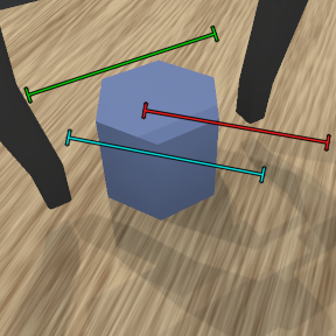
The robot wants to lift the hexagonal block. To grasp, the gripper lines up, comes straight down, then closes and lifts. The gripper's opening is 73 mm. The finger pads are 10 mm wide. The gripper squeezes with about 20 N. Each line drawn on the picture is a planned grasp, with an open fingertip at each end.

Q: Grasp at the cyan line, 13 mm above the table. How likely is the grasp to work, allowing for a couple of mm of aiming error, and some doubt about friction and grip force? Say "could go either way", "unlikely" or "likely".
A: likely
